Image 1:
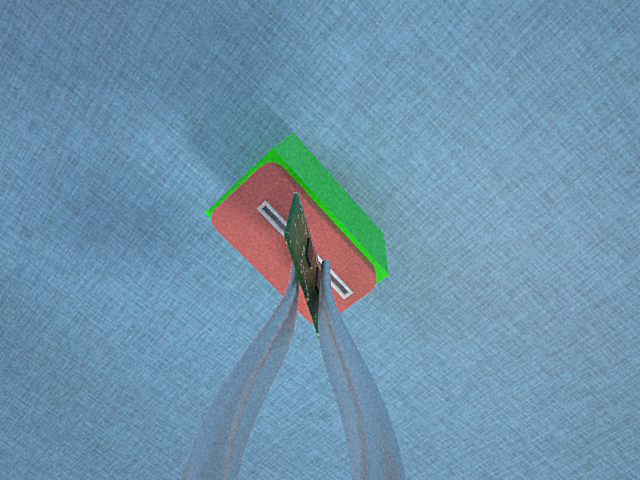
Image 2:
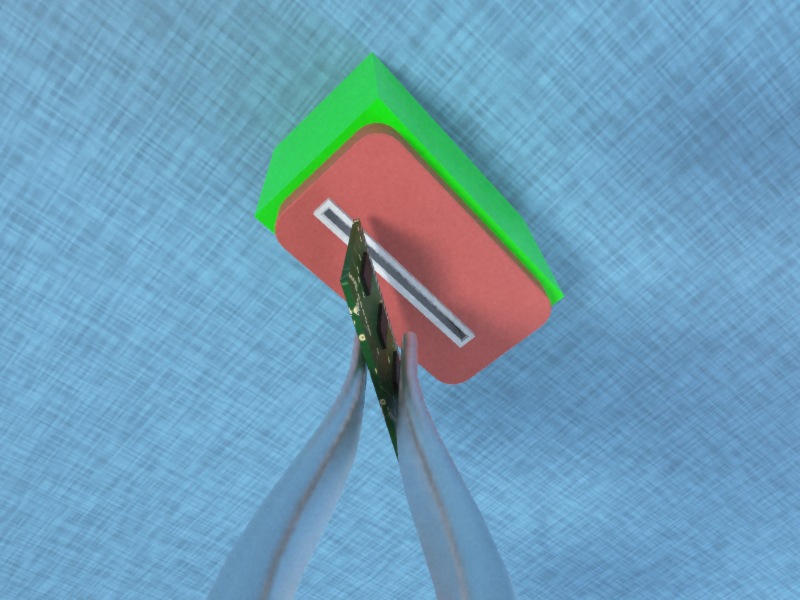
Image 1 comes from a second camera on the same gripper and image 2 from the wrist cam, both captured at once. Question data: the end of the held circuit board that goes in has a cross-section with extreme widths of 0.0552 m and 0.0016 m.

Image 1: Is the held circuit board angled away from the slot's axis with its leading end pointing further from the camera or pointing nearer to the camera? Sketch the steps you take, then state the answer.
Leading end at (313, 249)
30 mm back along its center line: (310, 289)
If it were straight, that would be at (304, 281)
The difference has a component of 6.1 px further from the camera
At about 2.41 px/mm, that's 6.1 / 2.41 = 2.5 mm
Its rear end leans asin(2.5 / 30) = 5° that way, so its leading end points nearer to the camera
So: Nearer
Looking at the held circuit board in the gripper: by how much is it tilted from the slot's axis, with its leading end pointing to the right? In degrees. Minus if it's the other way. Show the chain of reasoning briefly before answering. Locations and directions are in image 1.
Leading end at (313, 249)
30 mm back along its center line: (310, 289)
If it were straight, that would be at (304, 281)
The difference has a component of 7.9 px to the right
At about 2.73 px/mm, that's 7.9 / 2.73 = 2.9 mm
Its rear end leans asin(2.9 / 30) = 6° that way, so its leading end points to the left
So: -6
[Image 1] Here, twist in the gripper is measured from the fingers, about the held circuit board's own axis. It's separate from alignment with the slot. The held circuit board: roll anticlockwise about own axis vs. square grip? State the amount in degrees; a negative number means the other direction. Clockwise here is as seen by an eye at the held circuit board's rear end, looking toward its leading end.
19
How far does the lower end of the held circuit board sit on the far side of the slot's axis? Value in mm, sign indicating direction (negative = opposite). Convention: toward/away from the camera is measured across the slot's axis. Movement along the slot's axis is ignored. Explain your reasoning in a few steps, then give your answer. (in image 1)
Image 1: leading end at (313, 249), slot at (306, 251)
Image 2: leading end at (385, 315), slot at (399, 279)
Let g be the gap along the axis, d the offset away from image 1's camera, and s the offset to the right in image 1
s ≈ 2.7 mm
In image 1 it looks -2.1 mm out along the axis: 0.42 g + 0.91 d - 0.02 s = -2.1
In image 2 it looks 8.9 mm out along the axis: 0.5 g - 0.8 d - 0.33 s = 8.9
Solving: g = 9.2 mm, d = -6.5 mm
So: -6.5
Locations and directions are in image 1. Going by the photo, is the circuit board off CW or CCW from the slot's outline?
It's off 28° CW.
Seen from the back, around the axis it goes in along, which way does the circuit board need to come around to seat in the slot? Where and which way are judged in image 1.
Counterclockwise
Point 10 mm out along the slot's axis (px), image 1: (303, 261)
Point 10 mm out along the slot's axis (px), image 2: (401, 298)
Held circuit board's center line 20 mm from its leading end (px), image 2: (382, 352)
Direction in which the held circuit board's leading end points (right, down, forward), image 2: [0.01, -0.42, 0.91]
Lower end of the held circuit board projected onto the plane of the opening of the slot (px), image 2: (383, 296)
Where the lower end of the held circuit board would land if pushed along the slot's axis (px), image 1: (315, 241)
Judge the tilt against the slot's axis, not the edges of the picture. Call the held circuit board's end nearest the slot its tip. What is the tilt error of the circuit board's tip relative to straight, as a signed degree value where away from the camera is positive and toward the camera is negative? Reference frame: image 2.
+6°
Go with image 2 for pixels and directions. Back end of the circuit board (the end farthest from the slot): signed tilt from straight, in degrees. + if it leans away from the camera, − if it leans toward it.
-6°
